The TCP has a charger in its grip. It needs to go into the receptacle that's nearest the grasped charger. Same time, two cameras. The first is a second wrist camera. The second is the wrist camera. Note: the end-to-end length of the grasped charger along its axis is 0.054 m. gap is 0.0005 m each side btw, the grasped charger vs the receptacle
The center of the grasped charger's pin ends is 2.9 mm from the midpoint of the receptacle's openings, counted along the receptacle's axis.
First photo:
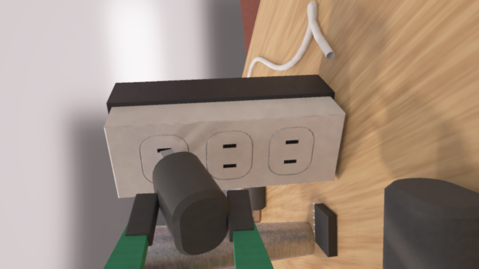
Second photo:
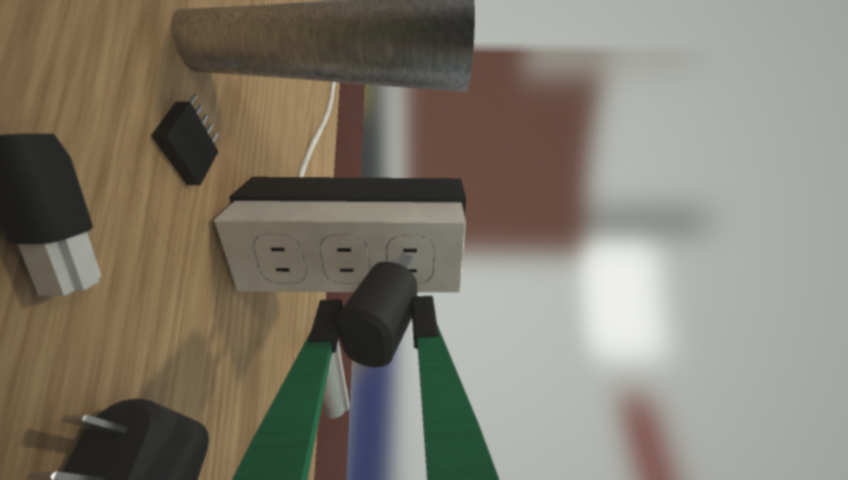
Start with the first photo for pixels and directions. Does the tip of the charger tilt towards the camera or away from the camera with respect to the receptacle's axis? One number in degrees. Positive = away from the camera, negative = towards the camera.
5

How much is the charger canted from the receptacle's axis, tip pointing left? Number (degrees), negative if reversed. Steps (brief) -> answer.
Tip at (167, 161)
50 mm back along its center line: (200, 221)
If it were straight, that would be at (162, 232)
The difference has a component of 37.9 px right
At about 2.55 px/mm, that's 37.9 / 2.55 = 14.9 mm
Its back end leans asin(14.9 / 50) = 17° that way, so its tip points left
So: 17
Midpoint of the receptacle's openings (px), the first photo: (165, 160)
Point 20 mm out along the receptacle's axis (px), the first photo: (163, 184)
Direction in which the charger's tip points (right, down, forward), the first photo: [-0.43, -0.42, 0.80]
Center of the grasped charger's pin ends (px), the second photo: (408, 265)
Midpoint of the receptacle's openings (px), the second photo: (410, 260)
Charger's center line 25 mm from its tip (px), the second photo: (389, 296)
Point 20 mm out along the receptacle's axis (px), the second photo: (409, 284)
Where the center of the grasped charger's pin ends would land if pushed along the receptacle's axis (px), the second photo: (408, 262)
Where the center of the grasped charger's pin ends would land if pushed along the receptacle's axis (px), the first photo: (167, 158)
